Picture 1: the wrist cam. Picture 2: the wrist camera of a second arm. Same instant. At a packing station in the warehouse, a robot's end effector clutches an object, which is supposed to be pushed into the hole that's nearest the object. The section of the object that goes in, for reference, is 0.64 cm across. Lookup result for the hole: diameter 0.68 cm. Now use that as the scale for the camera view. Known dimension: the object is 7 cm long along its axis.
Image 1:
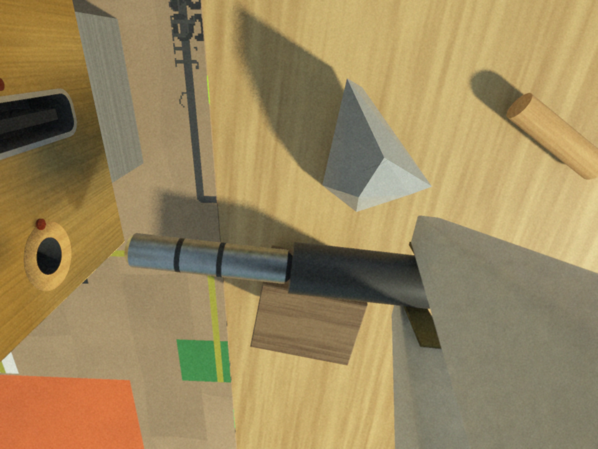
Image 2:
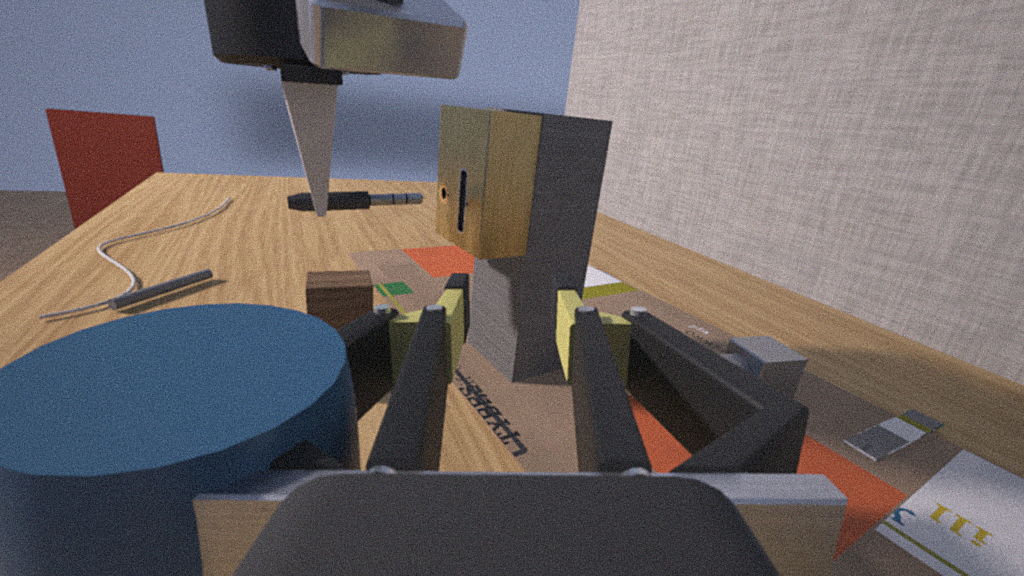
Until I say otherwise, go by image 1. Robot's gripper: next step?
Tilt the object's back end 6° up in the image and 6° closer to the camera, pivoting on its tip. Move the object 1 mm down in the image and 3 mm closer to the camera. Then slide it straight in.
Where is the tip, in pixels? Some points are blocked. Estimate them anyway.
(129, 249)
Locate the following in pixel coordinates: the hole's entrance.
(49, 255)
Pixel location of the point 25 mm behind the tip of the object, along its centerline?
(264, 264)
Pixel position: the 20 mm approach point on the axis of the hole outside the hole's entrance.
(158, 256)
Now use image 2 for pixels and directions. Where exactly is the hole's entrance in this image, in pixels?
(443, 193)
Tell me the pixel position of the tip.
(422, 198)
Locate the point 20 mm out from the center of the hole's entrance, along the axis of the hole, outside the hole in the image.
(411, 193)
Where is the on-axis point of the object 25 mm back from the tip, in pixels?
(377, 199)
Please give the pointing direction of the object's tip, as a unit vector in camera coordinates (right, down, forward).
[0.90, -0.11, 0.41]
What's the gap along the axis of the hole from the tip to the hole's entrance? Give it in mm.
13 mm
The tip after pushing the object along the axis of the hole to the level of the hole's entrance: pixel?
(443, 198)
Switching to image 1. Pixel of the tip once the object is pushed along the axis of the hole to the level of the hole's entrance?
(59, 249)
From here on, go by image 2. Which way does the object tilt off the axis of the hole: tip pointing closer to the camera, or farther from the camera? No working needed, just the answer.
closer
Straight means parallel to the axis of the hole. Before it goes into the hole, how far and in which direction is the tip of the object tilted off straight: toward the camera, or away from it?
9° toward the camera
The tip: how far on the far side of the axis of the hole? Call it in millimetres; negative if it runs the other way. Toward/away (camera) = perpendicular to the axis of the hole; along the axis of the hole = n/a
1
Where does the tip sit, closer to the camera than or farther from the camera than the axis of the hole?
farther
